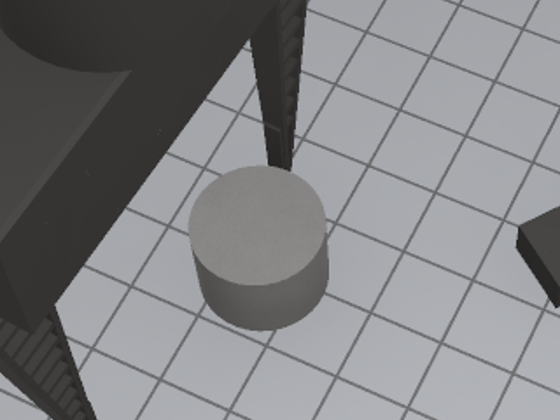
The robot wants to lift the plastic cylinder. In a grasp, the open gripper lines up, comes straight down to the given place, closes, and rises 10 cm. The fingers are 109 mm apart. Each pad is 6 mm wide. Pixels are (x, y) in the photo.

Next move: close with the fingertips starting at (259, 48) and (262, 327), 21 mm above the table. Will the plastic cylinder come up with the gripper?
Yes.
